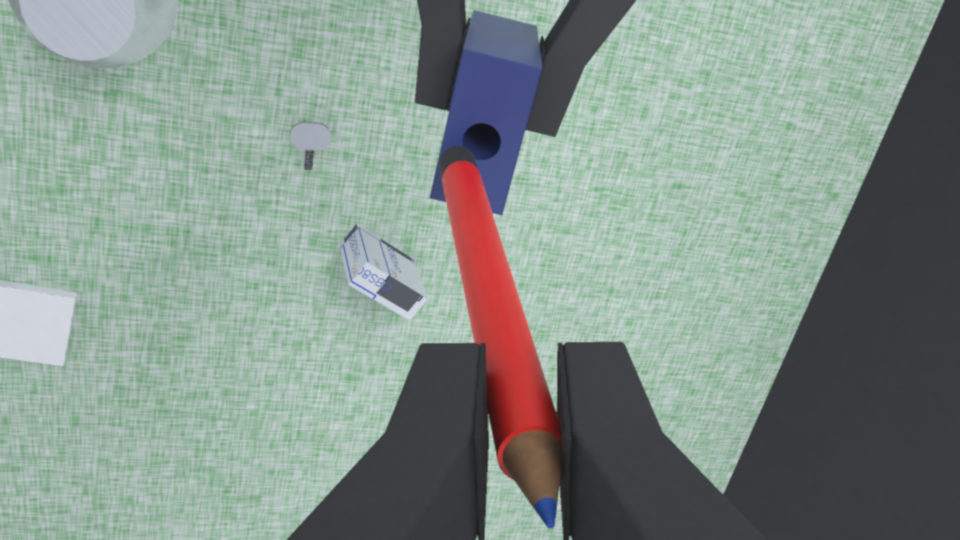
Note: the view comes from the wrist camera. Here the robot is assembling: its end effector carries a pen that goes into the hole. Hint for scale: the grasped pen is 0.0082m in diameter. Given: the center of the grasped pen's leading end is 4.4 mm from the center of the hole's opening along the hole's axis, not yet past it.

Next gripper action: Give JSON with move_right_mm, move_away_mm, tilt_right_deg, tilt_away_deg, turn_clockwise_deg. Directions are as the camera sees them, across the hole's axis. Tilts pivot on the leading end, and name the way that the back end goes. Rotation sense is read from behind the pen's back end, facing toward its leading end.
{"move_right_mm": 4.8, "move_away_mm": -4.2, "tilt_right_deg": -8, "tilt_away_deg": 1, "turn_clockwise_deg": 0}
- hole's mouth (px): (481, 141)
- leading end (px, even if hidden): (456, 162)
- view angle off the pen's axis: 20°
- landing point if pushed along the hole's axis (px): (458, 155)
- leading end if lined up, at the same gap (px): (480, 147)
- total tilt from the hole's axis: 8°
